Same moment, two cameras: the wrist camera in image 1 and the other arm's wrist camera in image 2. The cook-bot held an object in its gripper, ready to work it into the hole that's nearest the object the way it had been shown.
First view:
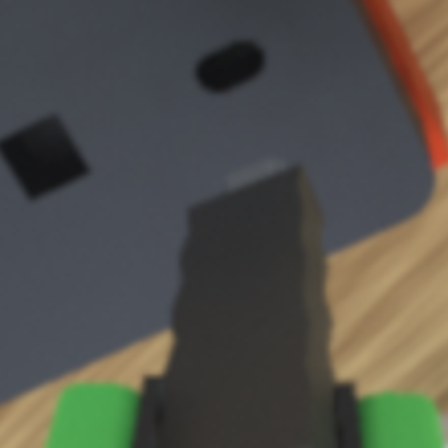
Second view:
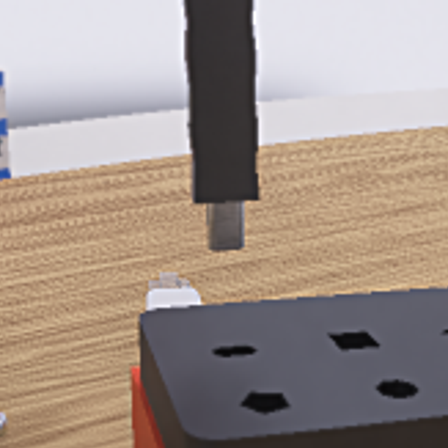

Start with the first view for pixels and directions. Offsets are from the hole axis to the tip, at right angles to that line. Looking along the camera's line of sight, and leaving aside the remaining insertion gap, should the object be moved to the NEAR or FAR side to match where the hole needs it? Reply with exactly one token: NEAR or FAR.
NEAR

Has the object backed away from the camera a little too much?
Yes

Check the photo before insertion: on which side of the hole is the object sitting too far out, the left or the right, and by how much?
The right, 3.3 mm

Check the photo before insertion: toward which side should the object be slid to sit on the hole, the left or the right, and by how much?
The left, 3.3 mm
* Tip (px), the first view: (256, 181)
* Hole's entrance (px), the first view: (230, 67)
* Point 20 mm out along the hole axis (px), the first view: (225, 136)
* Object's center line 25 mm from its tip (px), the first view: (253, 273)
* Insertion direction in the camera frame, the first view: [-0.03, -0.47, 0.88]
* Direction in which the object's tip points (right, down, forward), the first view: [-0.03, -0.39, 0.92]
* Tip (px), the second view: (226, 247)
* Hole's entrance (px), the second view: (234, 350)
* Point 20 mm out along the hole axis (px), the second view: (235, 243)
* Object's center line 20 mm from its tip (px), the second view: (223, 139)
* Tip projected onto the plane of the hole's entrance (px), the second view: (226, 337)
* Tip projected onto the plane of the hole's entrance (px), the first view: (258, 118)

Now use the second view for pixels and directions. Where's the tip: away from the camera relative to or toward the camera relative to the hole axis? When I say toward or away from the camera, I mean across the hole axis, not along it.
Away
